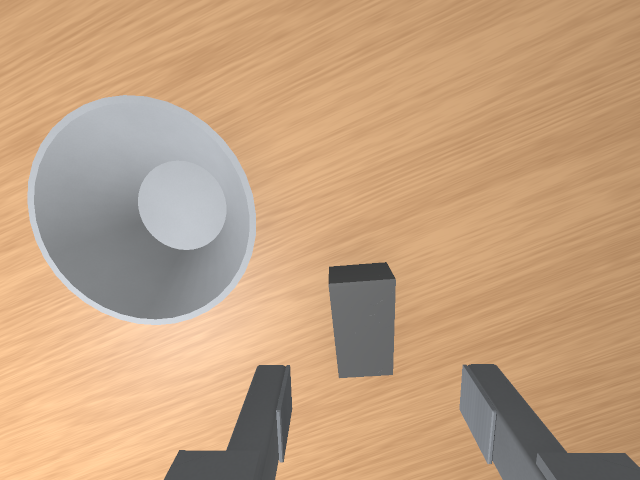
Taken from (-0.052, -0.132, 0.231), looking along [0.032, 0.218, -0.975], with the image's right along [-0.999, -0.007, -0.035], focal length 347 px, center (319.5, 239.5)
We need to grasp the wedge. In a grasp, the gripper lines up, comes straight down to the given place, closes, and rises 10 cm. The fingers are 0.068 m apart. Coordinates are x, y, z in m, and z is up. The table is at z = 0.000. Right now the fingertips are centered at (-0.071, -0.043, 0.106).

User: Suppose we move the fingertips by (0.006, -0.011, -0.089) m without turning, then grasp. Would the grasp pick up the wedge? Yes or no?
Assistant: Yes

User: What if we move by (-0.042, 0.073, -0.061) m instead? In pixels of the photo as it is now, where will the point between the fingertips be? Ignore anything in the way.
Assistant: (426, 430)

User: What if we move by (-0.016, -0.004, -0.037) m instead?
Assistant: (399, 333)

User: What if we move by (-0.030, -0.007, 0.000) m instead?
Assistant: (453, 373)

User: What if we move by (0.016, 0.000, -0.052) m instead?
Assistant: (334, 326)

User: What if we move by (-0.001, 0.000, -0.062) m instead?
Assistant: (364, 319)

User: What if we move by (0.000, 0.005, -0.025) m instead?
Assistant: (368, 363)
